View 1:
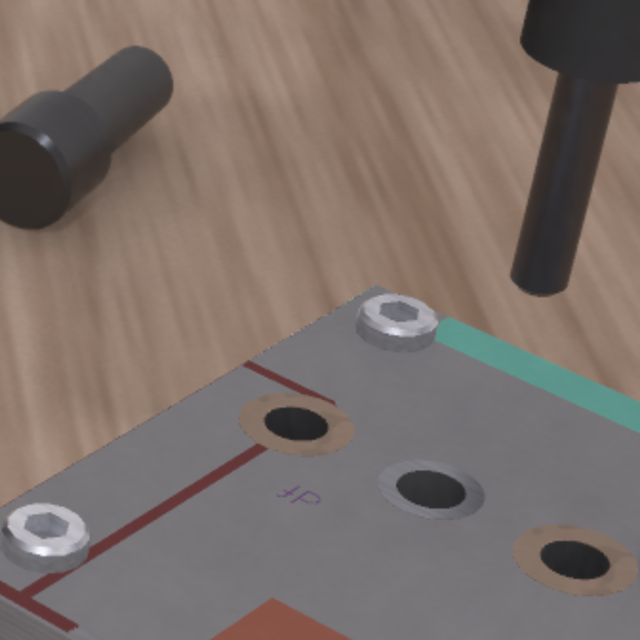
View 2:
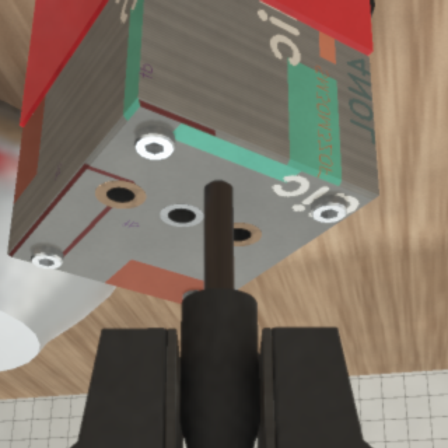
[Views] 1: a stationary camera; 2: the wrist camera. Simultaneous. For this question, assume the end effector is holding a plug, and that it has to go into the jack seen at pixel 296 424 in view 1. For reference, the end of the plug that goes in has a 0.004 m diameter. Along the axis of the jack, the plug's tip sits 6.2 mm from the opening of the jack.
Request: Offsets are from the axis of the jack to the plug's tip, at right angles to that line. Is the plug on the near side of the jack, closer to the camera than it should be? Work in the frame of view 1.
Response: No

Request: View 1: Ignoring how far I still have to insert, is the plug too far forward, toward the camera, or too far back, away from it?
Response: It's too far back.

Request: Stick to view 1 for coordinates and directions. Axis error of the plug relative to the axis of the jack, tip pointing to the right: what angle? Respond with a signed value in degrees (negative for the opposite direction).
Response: -1
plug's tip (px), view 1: (537, 286)
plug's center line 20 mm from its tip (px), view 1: (602, 22)
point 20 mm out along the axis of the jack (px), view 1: (341, 162)
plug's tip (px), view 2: (218, 185)
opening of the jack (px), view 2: (120, 194)
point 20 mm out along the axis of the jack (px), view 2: (112, 313)
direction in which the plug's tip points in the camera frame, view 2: [0.00, -0.93, 0.38]
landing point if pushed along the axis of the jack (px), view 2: (219, 147)
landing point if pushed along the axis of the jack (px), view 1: (520, 363)

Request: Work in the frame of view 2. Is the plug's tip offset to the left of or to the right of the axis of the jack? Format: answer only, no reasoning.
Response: right

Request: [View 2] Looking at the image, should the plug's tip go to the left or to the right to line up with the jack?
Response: left
